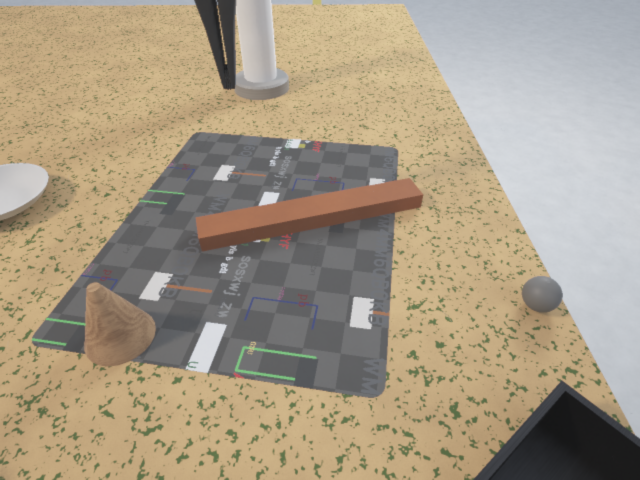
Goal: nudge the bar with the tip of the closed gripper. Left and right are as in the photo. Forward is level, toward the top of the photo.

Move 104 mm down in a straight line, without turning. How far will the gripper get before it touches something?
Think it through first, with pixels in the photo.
Path of the gripper's tip: (229, 86) to (245, 185)
Height above the table: 136 mm to 32 mm
Nothing is in the way.
Answer: All the way
